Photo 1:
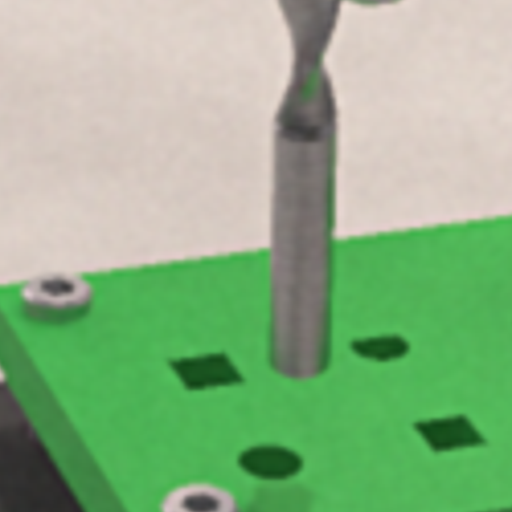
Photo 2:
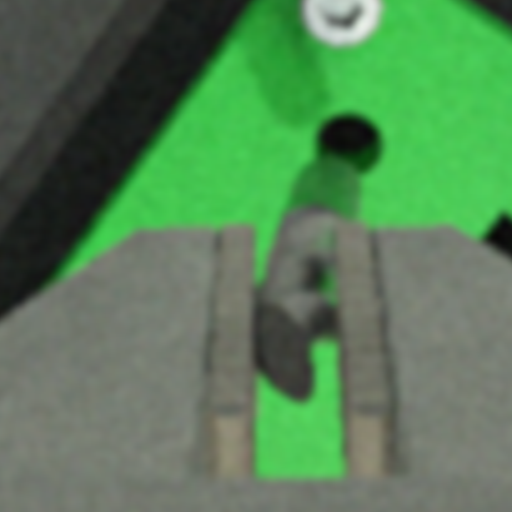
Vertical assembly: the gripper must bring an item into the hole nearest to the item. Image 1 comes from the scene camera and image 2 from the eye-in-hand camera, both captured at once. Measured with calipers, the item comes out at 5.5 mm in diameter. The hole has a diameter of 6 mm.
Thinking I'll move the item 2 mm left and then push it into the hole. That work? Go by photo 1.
No. Tilt the item's tail end 2.2 deg right and 8.4 deg to the far side, pivoting on its leading end. Then make that move, and guide it straight in.
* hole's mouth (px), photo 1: (270, 462)
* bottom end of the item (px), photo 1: (299, 364)
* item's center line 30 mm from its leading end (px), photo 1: (306, 88)
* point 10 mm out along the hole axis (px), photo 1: (276, 368)
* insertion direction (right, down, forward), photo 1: [-0.05, 0.84, 0.53]
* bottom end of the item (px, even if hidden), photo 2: (327, 190)
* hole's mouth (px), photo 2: (348, 145)
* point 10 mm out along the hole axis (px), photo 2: (350, 178)
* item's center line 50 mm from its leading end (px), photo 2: (297, 315)
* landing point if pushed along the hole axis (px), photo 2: (326, 154)
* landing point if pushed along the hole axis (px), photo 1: (292, 465)
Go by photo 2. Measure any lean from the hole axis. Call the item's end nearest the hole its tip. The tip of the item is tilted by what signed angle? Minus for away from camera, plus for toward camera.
-8.5°
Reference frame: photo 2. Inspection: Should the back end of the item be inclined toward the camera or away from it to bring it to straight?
The back end should be inclined 8.5° away from the camera.
